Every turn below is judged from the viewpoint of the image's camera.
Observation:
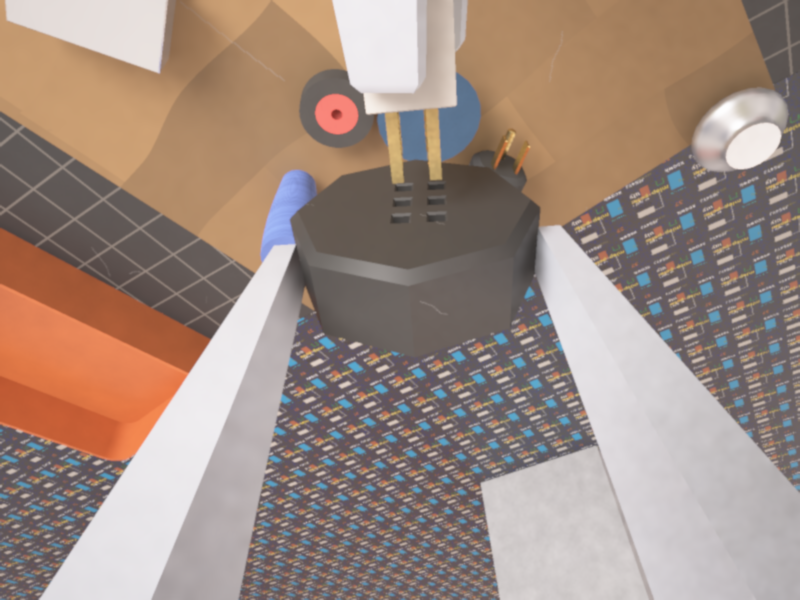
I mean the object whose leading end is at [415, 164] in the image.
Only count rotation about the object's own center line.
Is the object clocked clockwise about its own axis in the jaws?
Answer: no
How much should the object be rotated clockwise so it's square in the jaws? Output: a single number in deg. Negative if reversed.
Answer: 17.8
